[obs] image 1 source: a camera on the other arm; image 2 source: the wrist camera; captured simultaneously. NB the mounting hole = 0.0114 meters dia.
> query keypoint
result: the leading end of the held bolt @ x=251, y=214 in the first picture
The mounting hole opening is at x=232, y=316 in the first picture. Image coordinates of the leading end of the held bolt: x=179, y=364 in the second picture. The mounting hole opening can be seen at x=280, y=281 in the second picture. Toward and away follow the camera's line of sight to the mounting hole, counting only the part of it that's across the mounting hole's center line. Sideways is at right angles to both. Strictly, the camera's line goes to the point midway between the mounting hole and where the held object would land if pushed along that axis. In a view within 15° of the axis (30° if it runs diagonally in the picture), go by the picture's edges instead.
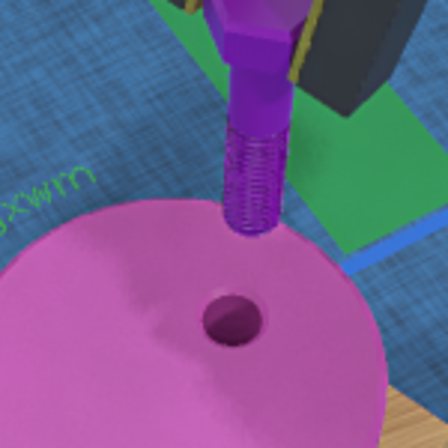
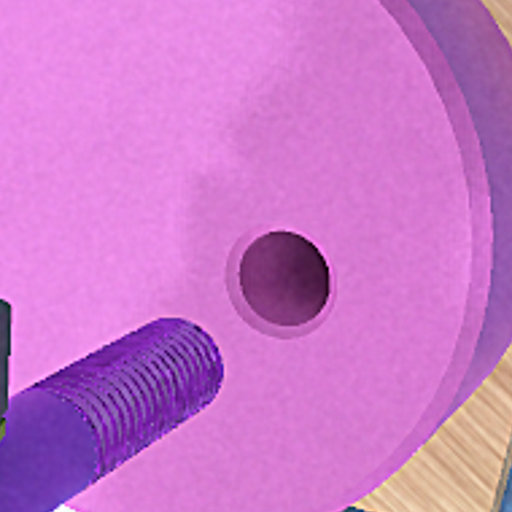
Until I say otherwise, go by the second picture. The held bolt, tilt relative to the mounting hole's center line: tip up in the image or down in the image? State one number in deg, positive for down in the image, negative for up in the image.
-1
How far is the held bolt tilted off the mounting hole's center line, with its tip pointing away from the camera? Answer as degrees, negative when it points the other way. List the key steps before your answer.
If it were straight, the held bolt would be seen about 27° from end-on
It's seen about 29° from end-on
Its rear end leans 29 - 27 = 2° away from the camera, so its tip points towards the camera
=> -2
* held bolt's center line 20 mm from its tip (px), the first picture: x=257, y=140
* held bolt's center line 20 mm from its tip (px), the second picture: x=83, y=421
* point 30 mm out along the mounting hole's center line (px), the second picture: x=177, y=332
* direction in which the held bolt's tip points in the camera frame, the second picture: [0.22, -0.34, 0.91]
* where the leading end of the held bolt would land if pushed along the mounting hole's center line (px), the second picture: x=290, y=303
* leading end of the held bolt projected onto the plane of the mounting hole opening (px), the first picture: x=247, y=316
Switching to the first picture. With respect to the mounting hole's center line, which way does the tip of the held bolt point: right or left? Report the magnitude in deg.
1° left
